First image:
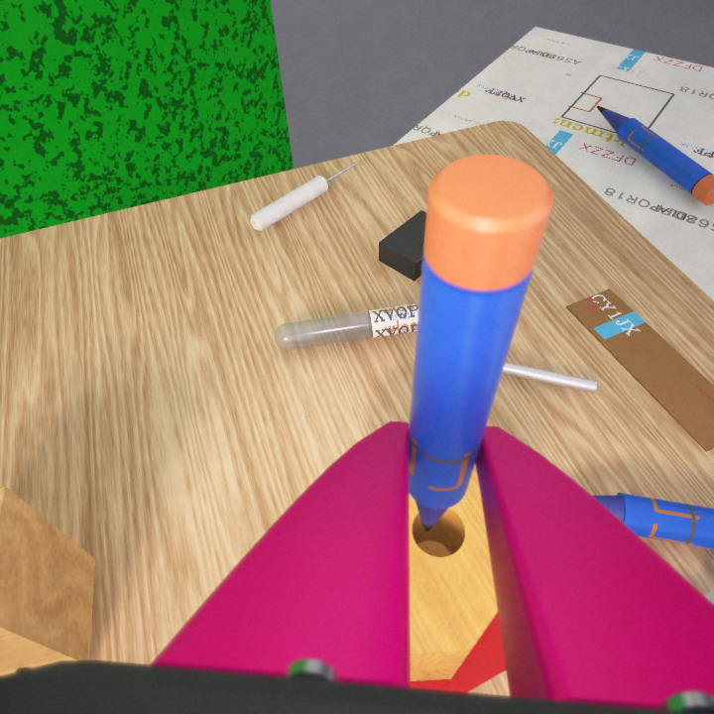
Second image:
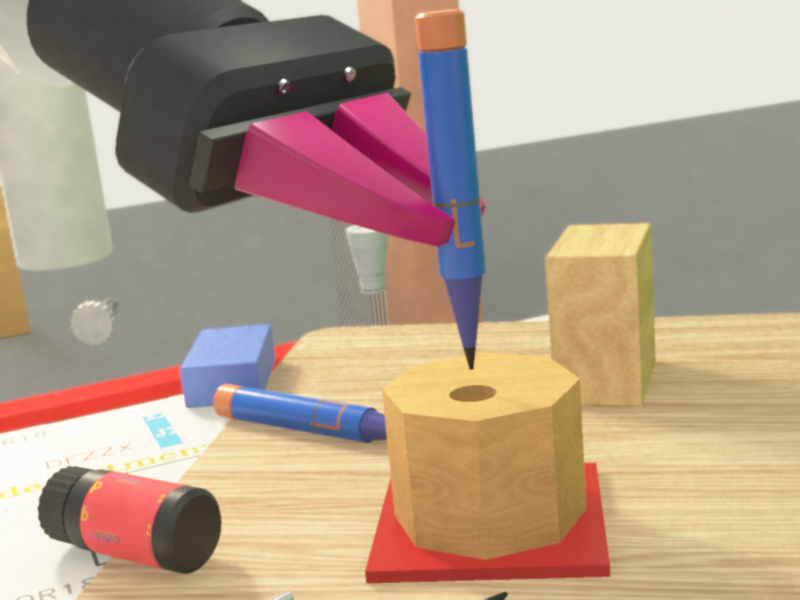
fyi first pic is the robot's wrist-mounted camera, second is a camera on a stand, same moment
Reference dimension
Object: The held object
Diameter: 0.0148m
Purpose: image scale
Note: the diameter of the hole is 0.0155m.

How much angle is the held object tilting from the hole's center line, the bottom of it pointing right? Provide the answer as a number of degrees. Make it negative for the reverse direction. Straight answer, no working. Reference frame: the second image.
1

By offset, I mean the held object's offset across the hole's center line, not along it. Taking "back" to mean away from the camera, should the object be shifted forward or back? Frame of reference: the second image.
forward

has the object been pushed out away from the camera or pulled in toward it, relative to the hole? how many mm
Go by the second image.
pushed out away from the camera, 4.4 mm

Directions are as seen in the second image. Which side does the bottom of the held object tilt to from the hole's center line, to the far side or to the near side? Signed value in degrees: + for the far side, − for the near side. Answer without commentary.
0
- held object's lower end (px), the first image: (427, 529)
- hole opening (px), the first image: (438, 530)
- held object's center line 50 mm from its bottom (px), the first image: (443, 442)
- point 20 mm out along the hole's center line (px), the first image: (444, 502)
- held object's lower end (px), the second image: (471, 369)
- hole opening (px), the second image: (472, 393)
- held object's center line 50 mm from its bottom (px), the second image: (458, 218)
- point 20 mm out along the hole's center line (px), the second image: (468, 334)
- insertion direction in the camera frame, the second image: [0.09, 0.96, 0.27]
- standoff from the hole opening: 6.7 mm
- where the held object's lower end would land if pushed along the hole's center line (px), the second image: (473, 388)
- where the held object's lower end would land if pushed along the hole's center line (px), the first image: (425, 537)

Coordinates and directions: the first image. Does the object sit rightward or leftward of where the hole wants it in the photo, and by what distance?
Leftward, 3.3 mm

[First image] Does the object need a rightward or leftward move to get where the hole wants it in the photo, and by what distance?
Rightward, 3.3 mm

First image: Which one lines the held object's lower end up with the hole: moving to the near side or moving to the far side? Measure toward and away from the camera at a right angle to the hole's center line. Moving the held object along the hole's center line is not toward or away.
far side

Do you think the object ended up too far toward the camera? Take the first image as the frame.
Yes

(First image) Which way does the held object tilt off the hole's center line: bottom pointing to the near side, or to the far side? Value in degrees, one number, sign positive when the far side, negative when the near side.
1

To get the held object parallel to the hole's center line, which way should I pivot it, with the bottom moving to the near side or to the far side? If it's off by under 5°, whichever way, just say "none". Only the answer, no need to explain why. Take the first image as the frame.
none
